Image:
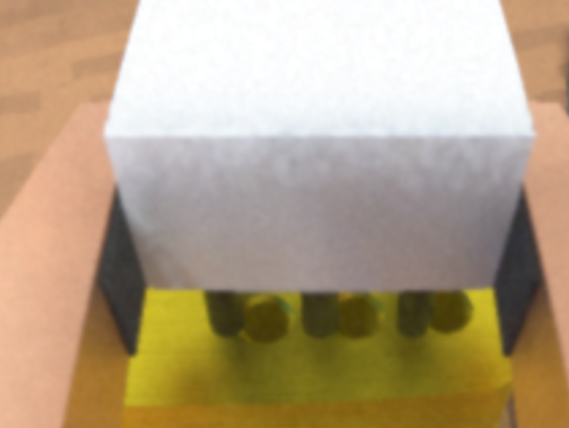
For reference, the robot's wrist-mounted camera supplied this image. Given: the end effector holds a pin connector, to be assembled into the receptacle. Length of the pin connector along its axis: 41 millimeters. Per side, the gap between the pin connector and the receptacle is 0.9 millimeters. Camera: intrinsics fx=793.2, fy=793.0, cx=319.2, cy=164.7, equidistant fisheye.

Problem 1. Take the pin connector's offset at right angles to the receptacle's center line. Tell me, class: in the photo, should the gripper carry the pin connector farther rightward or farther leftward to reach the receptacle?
It should carry it farther rightward.

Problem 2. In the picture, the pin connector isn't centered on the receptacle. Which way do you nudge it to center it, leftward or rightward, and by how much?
Rightward, 4.5 mm

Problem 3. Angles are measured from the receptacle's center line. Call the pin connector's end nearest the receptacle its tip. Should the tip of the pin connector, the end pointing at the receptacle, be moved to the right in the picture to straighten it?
Yes

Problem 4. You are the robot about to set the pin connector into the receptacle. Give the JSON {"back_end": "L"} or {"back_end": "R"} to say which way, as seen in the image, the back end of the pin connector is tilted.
{"back_end": "R"}

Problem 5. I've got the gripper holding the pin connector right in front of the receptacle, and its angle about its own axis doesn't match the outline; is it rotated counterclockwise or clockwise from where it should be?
It's rotated 2° clockwise from where it should be.

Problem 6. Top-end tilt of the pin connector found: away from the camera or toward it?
The top end is tilted 2° away from the camera.

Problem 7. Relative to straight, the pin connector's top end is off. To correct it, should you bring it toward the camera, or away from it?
toward

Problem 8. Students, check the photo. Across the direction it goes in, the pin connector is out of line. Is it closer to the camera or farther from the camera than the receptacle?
Closer

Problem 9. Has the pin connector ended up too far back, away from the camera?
No

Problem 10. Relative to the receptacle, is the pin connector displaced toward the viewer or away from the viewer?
Toward the viewer
